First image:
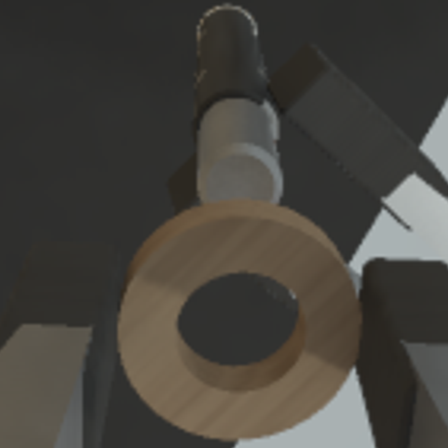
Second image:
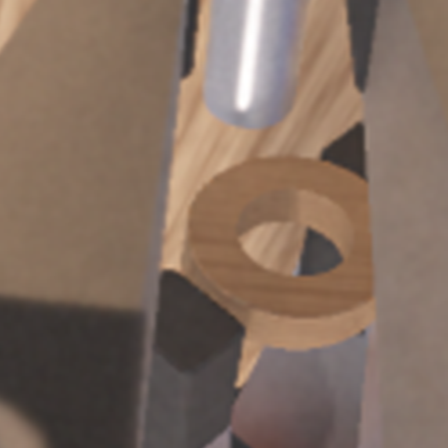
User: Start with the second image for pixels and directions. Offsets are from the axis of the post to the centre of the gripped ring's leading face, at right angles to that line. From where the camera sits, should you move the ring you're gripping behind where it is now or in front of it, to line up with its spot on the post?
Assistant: Behind

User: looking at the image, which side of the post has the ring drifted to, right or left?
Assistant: right

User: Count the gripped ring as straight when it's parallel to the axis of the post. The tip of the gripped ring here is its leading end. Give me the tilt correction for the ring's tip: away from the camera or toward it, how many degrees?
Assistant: Toward the camera, 2°
